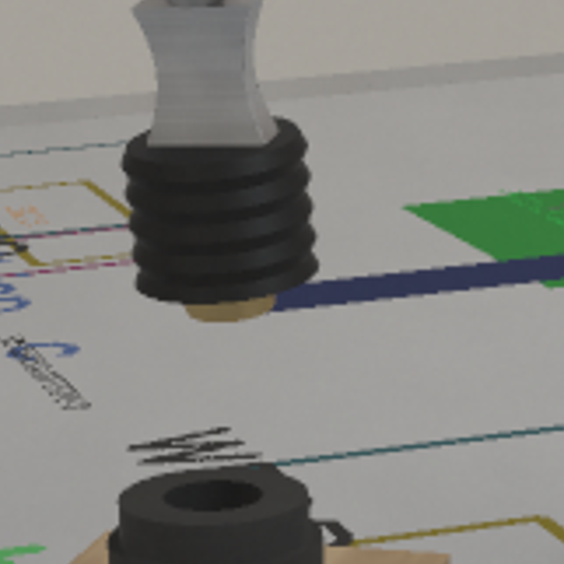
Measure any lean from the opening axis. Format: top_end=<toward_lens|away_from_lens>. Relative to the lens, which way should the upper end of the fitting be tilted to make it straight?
top_end=away_from_lens

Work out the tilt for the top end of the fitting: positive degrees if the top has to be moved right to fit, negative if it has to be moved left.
+3°

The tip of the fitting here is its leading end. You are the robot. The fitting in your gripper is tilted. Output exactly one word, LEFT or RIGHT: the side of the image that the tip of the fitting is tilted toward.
RIGHT

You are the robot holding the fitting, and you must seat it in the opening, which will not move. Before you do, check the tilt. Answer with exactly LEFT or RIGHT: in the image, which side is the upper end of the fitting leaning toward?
LEFT

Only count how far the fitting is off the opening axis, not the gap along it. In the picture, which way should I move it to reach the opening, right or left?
left

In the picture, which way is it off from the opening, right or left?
right

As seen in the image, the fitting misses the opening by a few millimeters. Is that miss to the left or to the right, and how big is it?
To the right, 3.9 mm
